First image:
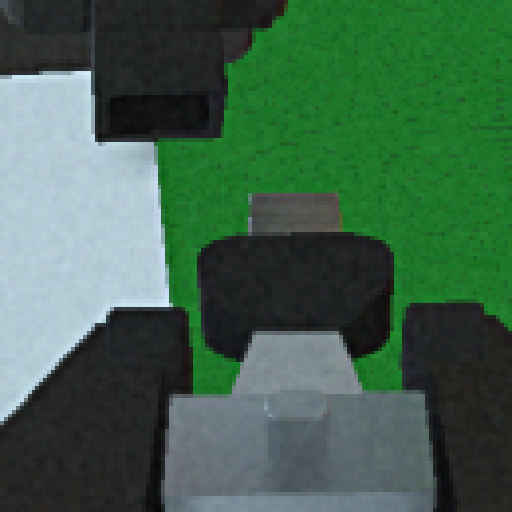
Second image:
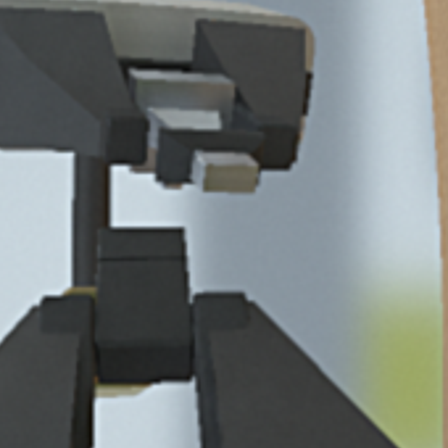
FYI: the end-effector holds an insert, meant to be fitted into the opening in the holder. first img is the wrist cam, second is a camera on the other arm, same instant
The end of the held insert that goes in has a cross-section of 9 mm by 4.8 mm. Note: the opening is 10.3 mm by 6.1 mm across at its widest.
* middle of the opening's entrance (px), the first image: [159, 113]
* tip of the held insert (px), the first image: [294, 210]
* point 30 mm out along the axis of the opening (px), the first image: [188, 391]
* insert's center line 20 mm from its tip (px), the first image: [296, 347]
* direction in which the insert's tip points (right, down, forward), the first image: [-0.05, -0.64, 0.77]
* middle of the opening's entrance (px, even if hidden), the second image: [142, 249]
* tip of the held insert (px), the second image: [230, 178]
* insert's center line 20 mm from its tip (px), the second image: [199, 146]
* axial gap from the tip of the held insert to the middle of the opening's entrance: 6.5 mm
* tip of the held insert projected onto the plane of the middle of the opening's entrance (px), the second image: [234, 204]
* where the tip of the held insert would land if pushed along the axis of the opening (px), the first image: [286, 159]
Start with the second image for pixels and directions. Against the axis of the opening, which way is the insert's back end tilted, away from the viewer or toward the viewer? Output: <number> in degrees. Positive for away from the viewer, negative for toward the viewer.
+17
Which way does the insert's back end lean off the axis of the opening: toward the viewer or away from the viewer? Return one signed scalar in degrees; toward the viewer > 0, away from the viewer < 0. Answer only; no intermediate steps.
-17
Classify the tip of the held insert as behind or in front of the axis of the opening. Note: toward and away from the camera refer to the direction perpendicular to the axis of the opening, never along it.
in front
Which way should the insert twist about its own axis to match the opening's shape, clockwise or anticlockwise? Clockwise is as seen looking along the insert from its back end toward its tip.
clockwise
